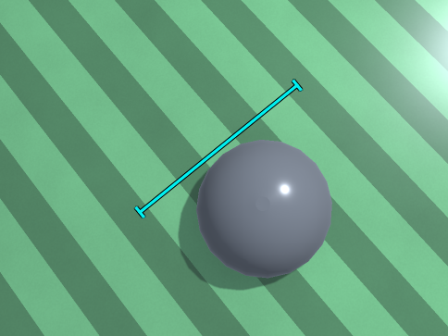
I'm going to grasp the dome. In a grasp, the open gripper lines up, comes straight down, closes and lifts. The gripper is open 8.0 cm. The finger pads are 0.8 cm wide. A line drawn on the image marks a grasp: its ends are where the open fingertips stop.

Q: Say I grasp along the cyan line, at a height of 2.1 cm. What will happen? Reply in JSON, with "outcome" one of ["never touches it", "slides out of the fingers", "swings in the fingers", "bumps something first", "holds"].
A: {"outcome": "never touches it"}
